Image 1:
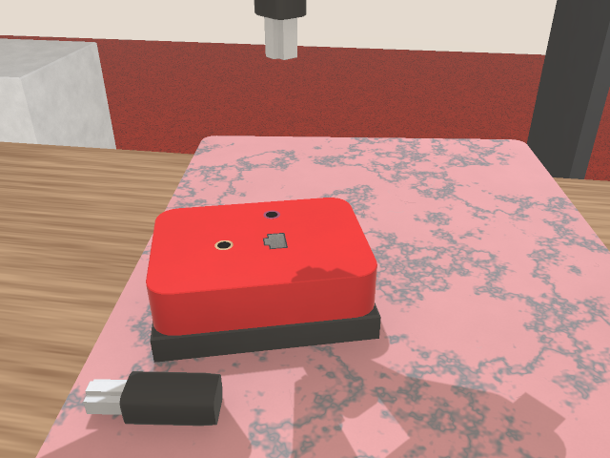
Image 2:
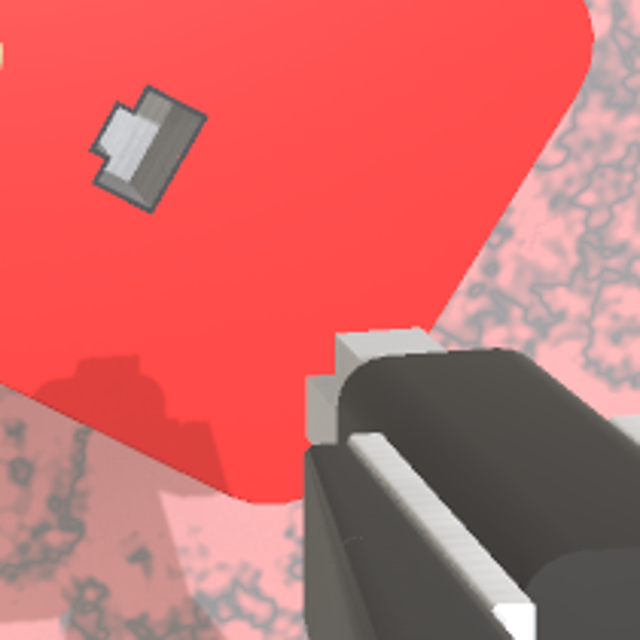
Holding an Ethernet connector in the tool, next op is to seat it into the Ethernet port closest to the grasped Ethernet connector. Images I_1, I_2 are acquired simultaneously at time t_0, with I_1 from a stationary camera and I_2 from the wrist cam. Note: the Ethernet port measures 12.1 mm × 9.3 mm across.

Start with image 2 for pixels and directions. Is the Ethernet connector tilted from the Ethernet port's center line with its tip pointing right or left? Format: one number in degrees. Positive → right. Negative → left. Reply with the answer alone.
0
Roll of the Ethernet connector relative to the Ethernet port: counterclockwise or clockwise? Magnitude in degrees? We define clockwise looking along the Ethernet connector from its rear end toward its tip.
Counterclockwise, 31°
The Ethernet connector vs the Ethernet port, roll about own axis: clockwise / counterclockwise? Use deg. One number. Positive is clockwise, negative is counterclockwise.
-31
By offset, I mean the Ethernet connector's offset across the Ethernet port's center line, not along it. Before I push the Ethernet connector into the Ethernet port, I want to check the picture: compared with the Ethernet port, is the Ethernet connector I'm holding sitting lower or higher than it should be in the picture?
lower
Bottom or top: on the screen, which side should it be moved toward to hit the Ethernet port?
top
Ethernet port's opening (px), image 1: [277, 240]
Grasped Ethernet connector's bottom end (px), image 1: [281, 56]
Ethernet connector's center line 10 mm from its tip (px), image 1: [280, 29]
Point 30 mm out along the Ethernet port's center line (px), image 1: [275, 182]
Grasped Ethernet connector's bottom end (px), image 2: [376, 401]
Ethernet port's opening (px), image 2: [149, 150]
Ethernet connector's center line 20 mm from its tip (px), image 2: [460, 491]
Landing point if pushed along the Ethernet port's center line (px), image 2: [169, 179]
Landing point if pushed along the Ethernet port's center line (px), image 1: [285, 242]
